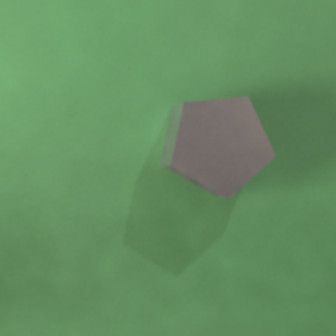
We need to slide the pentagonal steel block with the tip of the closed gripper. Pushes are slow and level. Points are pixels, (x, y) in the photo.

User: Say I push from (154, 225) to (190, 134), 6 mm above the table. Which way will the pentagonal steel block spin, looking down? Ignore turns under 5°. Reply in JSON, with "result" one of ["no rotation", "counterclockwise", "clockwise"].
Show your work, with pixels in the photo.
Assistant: In the photo, it goes mostly up.
The center of mass is at (213, 143). Projected to the push's height, it's at (208, 144).
The push's line passes left of the center of mass.
Pushing up, left of the center of mass, turns it clockwise.
Answer: {"result": "clockwise"}
